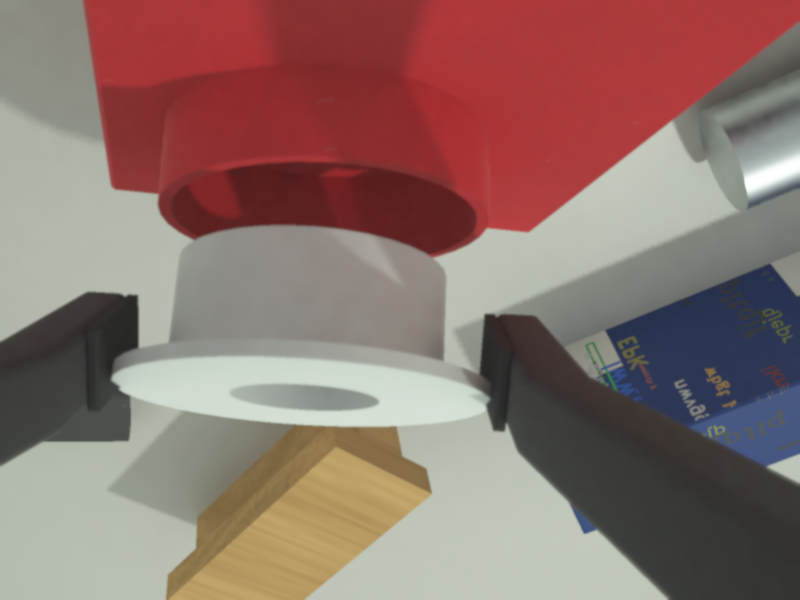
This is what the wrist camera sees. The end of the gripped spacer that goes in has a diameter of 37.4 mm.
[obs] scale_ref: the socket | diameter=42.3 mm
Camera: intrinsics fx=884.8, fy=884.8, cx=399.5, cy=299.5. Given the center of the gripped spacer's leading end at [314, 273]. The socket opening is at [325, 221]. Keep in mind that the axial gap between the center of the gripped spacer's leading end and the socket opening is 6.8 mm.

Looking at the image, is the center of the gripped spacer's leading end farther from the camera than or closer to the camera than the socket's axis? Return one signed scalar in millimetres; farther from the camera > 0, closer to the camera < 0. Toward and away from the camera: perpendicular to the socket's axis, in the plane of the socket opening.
+3.2
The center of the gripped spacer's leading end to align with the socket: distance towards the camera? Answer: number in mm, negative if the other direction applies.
+3.2
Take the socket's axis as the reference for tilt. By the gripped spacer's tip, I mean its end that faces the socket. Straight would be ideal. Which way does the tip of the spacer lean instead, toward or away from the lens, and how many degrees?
Away from the lens, 2°
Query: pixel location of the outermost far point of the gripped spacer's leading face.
[313, 309]
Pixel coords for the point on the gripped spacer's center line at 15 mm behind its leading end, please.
[306, 378]
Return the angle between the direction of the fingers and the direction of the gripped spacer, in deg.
60°
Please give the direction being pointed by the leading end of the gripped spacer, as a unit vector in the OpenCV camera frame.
[0.04, -0.96, 0.28]
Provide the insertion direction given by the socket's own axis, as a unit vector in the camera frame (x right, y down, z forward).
[0.02, -0.97, 0.24]
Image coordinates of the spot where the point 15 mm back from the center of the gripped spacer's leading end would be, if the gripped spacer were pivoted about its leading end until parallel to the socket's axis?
[309, 378]
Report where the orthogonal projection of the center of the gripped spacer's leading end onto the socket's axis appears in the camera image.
[323, 267]
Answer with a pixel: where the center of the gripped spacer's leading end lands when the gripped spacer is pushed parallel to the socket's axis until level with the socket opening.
[316, 228]
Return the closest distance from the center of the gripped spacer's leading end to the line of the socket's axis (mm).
3.4 mm
